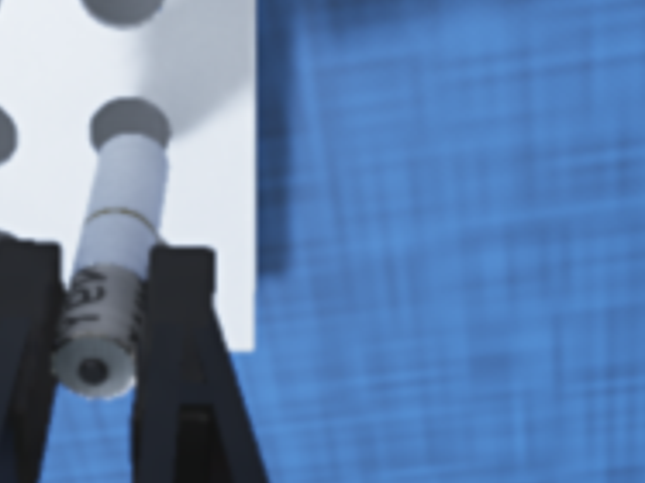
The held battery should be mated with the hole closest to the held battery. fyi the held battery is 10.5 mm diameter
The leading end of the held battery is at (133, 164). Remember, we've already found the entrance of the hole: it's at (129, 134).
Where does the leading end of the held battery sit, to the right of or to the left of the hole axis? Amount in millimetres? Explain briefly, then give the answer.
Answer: Tip at (133, 164), hole at (129, 134)
Gap along the axis ≈ 10.0 mm
Pushed straight in, it lands at (138, 130)
Its miss has a component of 8.6 px right
Scale that way ≈ 6.68 px/mm
Offset = 8.6 / 6.68 = 1.3 mm
Answer: right, 1.3 mm
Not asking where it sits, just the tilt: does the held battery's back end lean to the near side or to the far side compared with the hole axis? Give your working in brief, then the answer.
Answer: Tip at (133, 164)
30 mm back along its center line: (108, 293)
If it were straight, that would be at (116, 285)
The difference has a component of 9.8 px to the far side
At about 6.47 px/mm, that's 9.8 / 6.47 = 1.5 mm
Its back end leans asin(1.5 / 30) = 3° that way, so its tip points to the near side
Answer: far side
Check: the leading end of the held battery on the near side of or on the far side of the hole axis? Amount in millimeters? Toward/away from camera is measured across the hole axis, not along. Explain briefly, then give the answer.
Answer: Tip at (133, 164), hole at (129, 134)
Gap along the axis ≈ 10.0 mm
Pushed straight in, it lands at (138, 130)
Its miss has a component of 4.8 px to the near side
Scale that way ≈ 5.86 px/mm
Offset = 4.8 / 5.86 = 0.8 mm
Answer: near side, 0.8 mm
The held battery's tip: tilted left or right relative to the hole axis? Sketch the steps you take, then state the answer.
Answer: Tip at (133, 164)
30 mm back along its center line: (108, 293)
If it were straight, that would be at (116, 285)
The difference has a component of 6.3 px left
At about 8.02 px/mm, that's 6.3 / 8.02 = 0.8 mm
Its back end leans asin(0.8 / 30) = 2° that way, so its tip points right
Answer: right
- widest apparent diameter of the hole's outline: 85 px
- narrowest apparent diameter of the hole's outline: 74 px
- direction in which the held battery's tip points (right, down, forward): [0.08, -0.61, 0.79]
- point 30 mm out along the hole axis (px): (112, 244)
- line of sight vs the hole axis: 29°
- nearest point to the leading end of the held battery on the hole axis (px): (124, 167)
